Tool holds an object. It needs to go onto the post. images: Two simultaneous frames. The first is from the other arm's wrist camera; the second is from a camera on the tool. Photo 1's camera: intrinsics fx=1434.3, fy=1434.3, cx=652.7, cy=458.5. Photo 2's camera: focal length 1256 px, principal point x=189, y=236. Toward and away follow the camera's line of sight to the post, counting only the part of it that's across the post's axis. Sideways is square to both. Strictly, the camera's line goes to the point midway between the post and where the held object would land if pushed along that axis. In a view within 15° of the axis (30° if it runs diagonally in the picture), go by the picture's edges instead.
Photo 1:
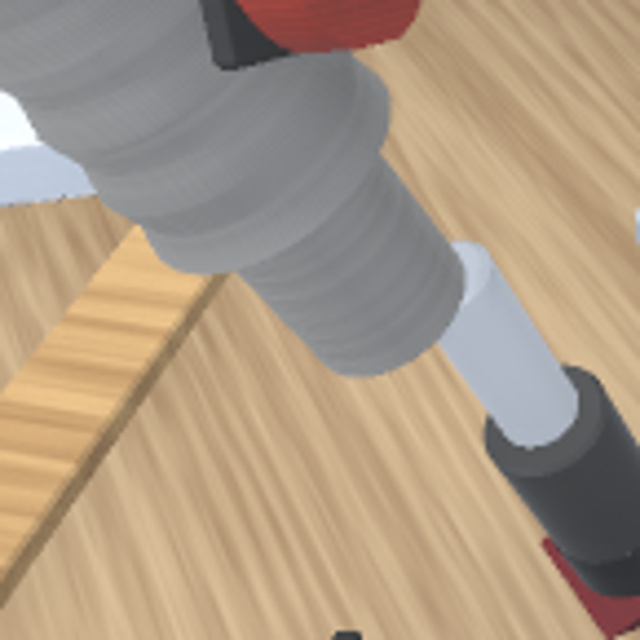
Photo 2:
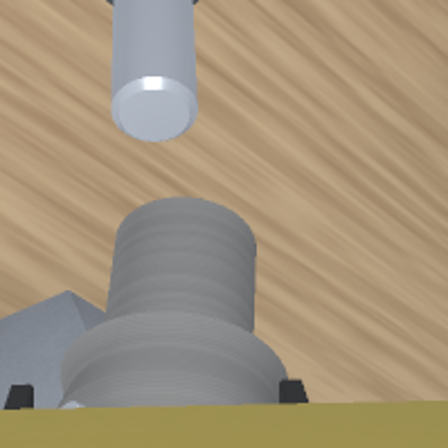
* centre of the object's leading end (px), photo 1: x=392, y=310
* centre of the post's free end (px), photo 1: x=444, y=271
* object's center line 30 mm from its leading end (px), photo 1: x=166, y=45
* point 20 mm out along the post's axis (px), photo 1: x=340, y=119
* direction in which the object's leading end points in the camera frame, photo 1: [0.39, 0.54, 0.75]
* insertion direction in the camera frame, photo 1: [0.32, 0.53, 0.79]
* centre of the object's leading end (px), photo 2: x=185, y=244
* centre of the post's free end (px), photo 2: x=154, y=115
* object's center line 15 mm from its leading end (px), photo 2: x=176, y=359
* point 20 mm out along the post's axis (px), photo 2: x=156, y=263
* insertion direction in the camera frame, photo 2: [-0.03, -0.74, 0.67]
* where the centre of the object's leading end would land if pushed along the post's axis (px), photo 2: x=184, y=188
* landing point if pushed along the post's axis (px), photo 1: x=433, y=365
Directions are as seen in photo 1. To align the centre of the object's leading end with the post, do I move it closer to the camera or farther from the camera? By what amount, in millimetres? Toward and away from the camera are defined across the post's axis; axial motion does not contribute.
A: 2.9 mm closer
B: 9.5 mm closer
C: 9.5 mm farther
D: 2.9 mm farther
C
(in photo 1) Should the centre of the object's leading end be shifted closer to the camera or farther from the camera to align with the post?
farther
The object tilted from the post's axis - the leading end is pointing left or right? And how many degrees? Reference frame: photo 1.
right, 3 degrees
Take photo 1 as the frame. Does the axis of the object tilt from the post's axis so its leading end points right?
yes
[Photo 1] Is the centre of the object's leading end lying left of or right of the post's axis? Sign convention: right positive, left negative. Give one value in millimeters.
-5.8
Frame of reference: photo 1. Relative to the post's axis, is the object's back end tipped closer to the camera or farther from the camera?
farther
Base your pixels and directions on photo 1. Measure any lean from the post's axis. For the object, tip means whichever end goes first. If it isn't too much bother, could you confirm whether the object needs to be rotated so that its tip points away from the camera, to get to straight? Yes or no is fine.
Yes
